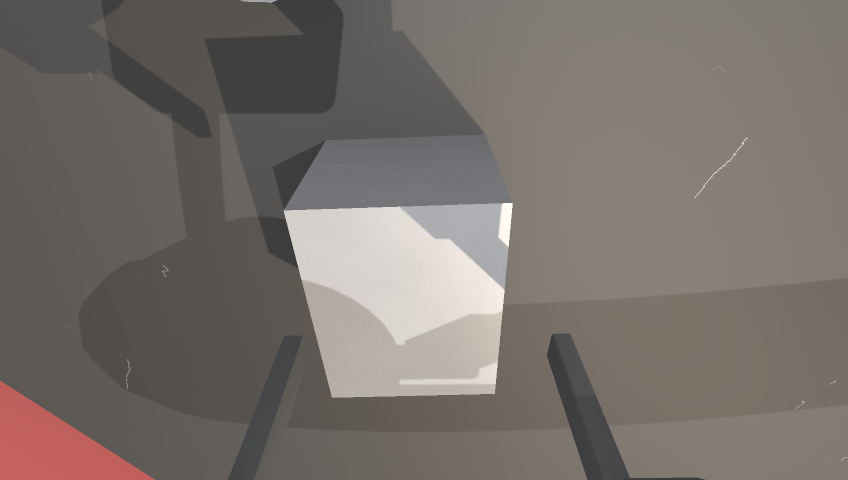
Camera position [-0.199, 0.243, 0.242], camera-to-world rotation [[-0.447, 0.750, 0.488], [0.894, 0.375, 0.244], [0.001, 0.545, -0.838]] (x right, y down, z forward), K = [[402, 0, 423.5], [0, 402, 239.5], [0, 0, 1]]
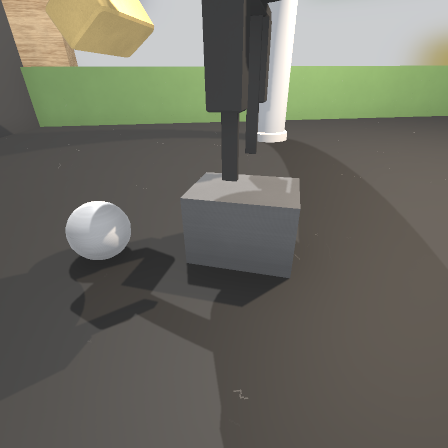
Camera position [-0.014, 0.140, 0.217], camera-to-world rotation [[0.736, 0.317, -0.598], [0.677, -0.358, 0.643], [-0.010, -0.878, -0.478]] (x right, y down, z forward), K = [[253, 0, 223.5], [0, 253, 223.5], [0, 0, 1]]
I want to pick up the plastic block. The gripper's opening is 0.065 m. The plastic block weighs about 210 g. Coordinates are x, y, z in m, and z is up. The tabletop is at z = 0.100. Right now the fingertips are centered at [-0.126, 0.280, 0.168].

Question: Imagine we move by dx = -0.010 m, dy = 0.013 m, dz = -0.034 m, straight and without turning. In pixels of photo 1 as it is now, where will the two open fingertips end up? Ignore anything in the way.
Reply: [377, 262] and [572, 261]

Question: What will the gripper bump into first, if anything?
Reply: The plastic block

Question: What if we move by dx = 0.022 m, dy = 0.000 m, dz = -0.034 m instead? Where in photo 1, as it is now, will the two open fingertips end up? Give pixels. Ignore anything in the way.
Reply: [310, 311] and [488, 310]

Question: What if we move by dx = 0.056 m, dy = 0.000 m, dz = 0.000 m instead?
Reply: [255, 450] and [448, 449]

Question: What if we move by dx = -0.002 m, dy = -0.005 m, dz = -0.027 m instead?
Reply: [313, 273] and [517, 272]
